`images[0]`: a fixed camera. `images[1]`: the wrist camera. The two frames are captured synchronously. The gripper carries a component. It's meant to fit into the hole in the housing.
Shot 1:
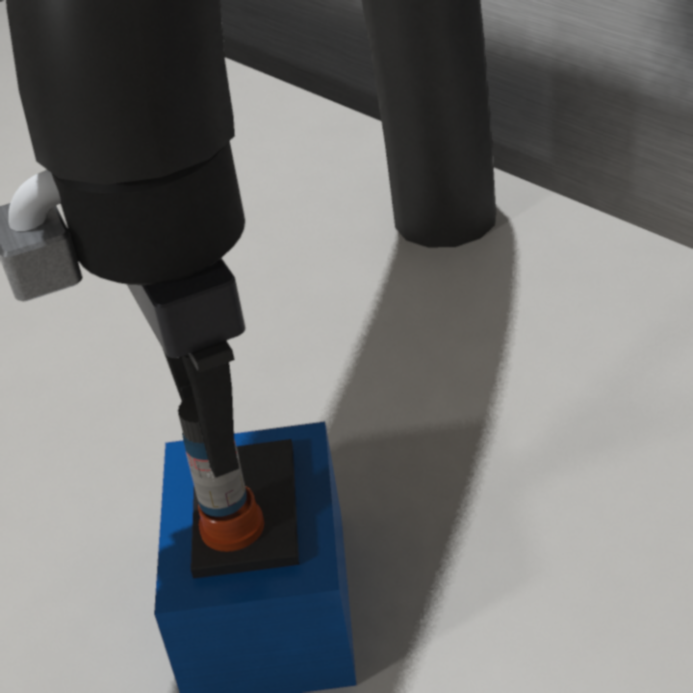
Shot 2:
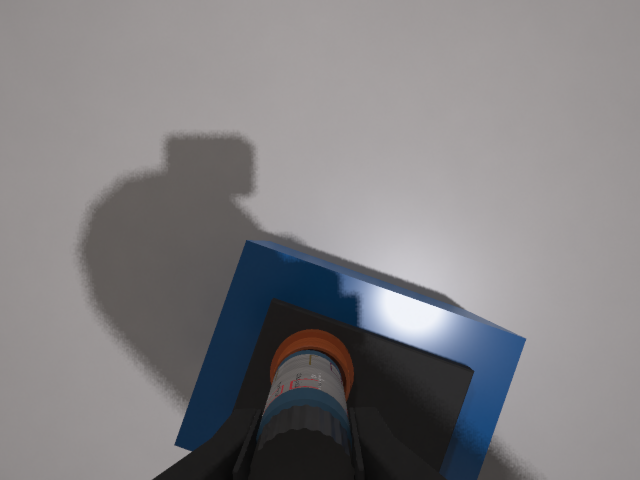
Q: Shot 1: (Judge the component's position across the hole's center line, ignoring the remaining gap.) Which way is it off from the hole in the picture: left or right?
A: Left

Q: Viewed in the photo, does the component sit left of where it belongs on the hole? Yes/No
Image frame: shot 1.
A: Yes

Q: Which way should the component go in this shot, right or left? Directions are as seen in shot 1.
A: It should go right.

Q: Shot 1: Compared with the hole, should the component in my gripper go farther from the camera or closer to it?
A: It should go farther from the camera.
